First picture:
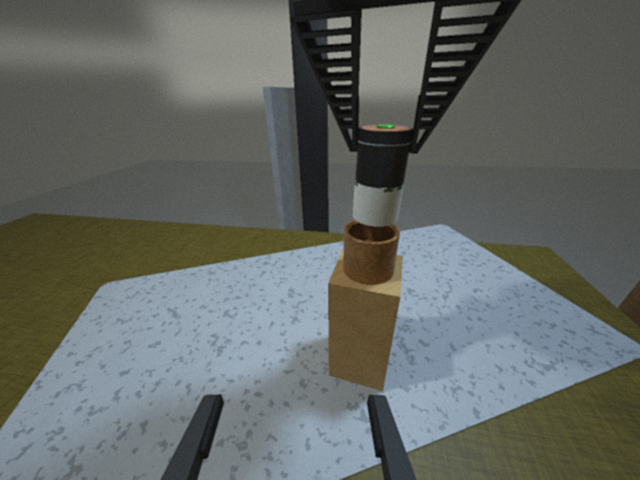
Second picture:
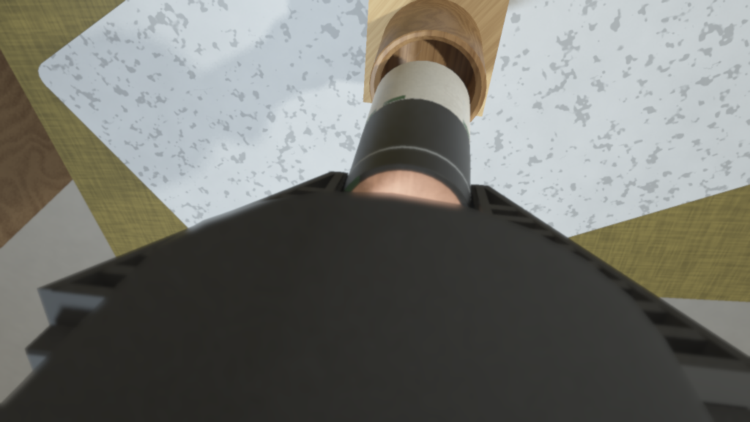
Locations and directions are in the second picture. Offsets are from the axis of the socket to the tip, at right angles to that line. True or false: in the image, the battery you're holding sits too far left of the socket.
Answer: True

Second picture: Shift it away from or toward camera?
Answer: Toward

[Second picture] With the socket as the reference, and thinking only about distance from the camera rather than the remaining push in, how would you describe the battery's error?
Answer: Further from the camera than the target

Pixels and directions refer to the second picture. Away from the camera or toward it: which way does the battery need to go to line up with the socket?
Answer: toward
